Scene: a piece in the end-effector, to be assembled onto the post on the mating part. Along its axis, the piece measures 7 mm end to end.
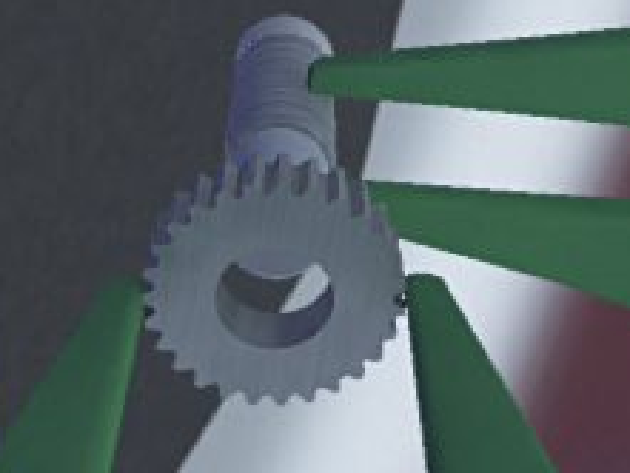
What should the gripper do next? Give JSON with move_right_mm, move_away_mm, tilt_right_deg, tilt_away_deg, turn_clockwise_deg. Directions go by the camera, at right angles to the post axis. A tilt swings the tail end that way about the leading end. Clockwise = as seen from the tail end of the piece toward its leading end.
{"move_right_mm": 0.0, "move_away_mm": 0.0, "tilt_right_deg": 0, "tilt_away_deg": 0, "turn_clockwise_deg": 0}
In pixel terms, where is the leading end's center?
[275, 265]
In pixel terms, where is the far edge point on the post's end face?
[274, 276]
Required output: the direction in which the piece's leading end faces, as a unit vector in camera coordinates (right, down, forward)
[-0.03, -0.42, 0.91]
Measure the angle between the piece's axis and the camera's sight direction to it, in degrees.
32
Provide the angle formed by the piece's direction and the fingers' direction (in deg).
0
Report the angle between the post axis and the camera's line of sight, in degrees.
31
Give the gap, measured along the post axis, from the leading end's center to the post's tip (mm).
6.2
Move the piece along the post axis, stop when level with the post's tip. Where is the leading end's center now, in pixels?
[276, 237]
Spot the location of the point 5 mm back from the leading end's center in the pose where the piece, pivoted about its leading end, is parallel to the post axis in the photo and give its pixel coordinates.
[274, 289]
